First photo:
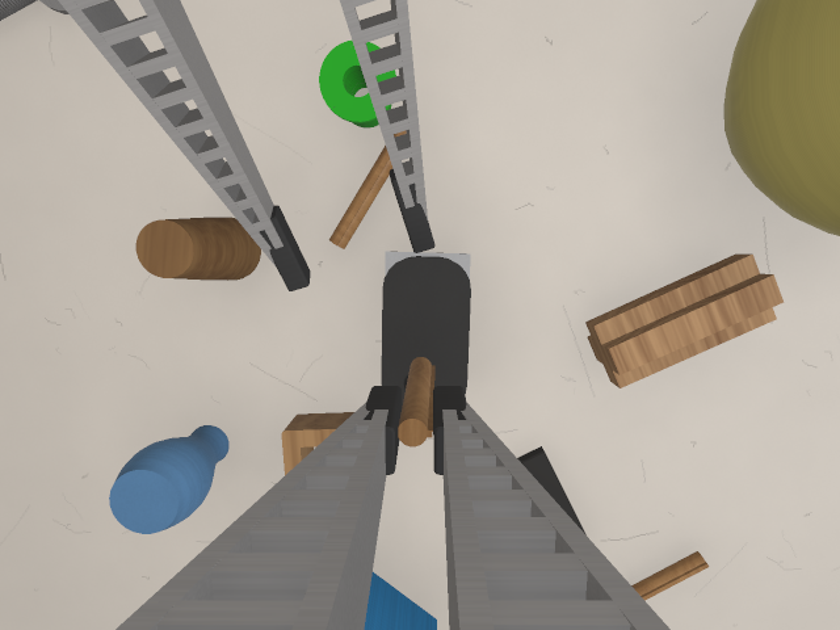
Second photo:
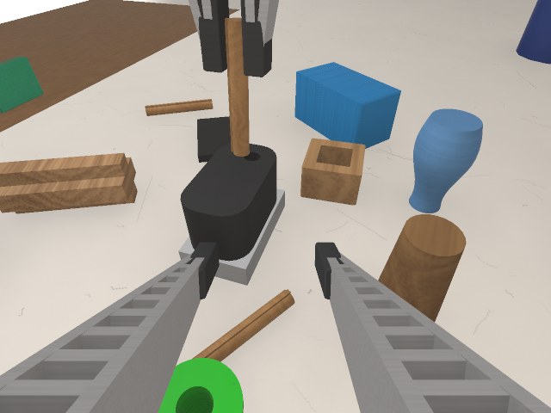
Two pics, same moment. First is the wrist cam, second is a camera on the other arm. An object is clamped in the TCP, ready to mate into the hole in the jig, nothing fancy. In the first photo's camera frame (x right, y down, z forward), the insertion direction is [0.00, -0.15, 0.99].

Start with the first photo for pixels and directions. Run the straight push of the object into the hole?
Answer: Not yet. Tilt the object's back end 4° up in the image, pivoting on its leading end. Twist it 2° counterclockwise, as seen from its back end. Shift the object 2.3 mm left and 7.4 mm down in the image. Then slide it straight in.
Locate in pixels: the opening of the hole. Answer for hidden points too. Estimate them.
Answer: [414, 384]
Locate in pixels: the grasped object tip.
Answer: [421, 367]
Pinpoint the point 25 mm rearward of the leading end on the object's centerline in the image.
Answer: [417, 392]
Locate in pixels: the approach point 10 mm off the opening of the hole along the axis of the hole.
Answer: [414, 392]
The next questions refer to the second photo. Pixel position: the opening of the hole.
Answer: [252, 156]
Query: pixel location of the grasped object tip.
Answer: [241, 152]
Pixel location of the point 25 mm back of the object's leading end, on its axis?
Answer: [239, 98]
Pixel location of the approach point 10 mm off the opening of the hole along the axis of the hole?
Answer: [251, 137]
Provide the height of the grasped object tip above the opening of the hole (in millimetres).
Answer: 6.0
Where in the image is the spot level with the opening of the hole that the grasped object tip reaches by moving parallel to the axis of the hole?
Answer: [242, 163]
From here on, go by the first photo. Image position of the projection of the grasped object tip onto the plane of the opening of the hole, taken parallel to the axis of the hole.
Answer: [421, 363]
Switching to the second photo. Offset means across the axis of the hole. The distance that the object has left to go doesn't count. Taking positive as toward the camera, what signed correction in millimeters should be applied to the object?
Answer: -6.0 mm
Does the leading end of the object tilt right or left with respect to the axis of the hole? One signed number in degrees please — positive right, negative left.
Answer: -3
